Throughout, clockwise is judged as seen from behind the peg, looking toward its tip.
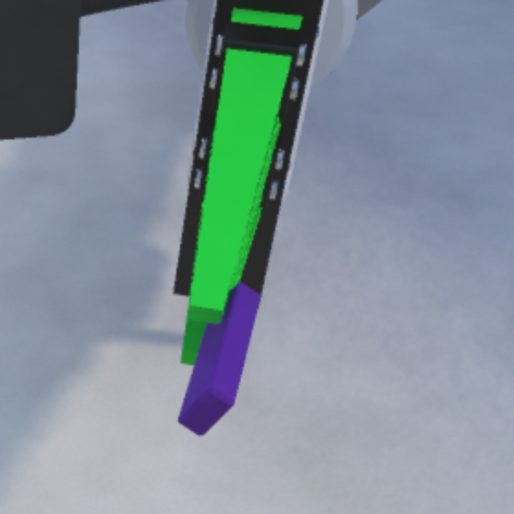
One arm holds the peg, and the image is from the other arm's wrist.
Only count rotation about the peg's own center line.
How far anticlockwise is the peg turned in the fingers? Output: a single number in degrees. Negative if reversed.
27
